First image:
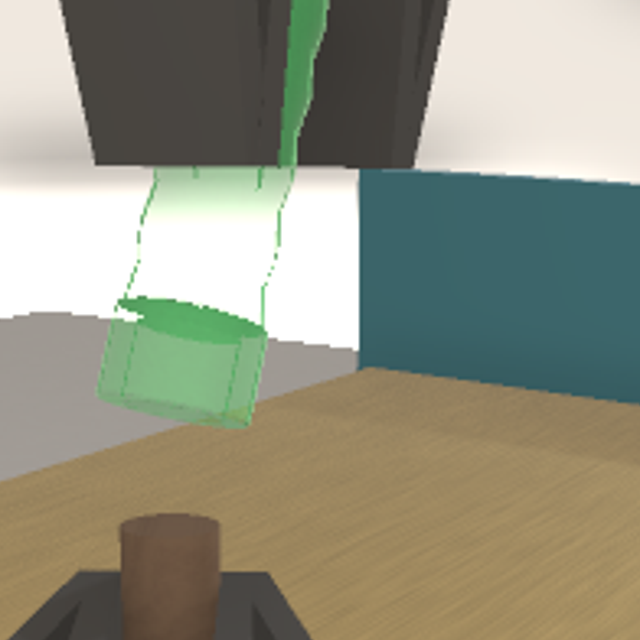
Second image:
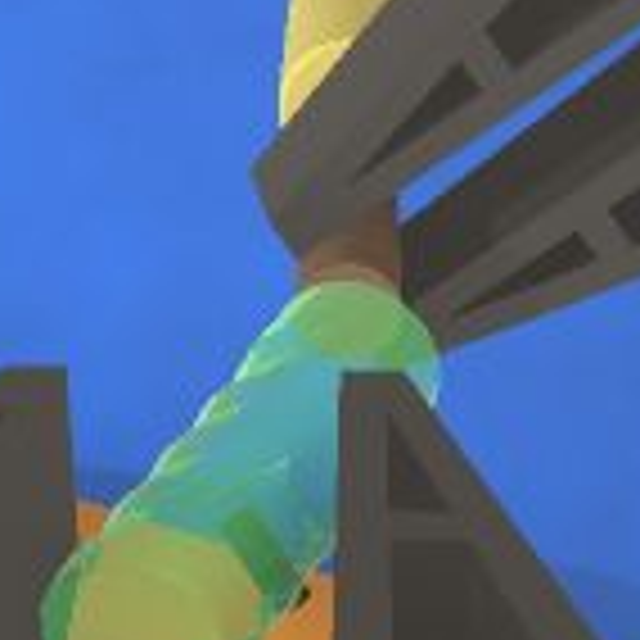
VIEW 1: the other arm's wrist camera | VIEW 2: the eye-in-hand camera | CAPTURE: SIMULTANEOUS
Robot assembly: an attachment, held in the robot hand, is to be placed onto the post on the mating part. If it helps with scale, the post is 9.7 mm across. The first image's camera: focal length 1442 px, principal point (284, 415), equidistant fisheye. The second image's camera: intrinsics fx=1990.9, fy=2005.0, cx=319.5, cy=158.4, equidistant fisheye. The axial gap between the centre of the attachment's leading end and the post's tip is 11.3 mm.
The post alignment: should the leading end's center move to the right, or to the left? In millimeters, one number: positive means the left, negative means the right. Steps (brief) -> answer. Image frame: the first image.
Leading end at (172, 412), post at (169, 525)
Gap along the axis ≈ 11.3 mm
Pushed straight on, it lands at (173, 528)
Its miss has a component of 3.9 px to the right
Scale that way ≈ 10.39 px/mm
Offset = 3.9 / 10.39 = 0.4 mm
So: 0.4

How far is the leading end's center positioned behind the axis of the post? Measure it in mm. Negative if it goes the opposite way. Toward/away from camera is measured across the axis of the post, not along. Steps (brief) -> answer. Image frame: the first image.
The first image: leading end at (172, 412), post at (169, 525)
The second image: leading end at (357, 360), post at (348, 313)
Let g be the gap along the axis, d the offset away from the first image's camera, and s the offset to the right in the first image
s ≈ 0.4 mm
In the first image it looks 10.7 mm out along the axis: 0.97 g + 0.24 d = 10.7
In the second image it looks 0.8 mm across the axis (right is positive): -0.77 d - 0.64 s = 0.8
Solving: g = 11.4 mm, d = -1.4 mm
So: -1.4

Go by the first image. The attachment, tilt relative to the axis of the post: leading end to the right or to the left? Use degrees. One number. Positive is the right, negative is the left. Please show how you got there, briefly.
Leading end at (172, 412)
20 mm back along its center line: (214, 210)
If it were straight, that would be at (170, 200)
The difference has a component of 45.6 px to the right
At about 10.59 px/mm, that's 45.6 / 10.59 = 4.3 mm
Its rear end leans asin(4.3 / 20) = 12° that way, so its leading end points to the left
So: -12

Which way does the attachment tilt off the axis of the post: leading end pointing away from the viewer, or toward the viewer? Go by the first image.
Toward
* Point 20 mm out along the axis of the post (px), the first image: (166, 319)
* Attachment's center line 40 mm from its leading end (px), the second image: (159, 613)
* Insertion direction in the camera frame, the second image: [0.02, -0.37, 0.93]
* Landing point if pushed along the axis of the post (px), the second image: (357, 301)

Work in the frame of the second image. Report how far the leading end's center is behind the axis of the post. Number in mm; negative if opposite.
-1.2
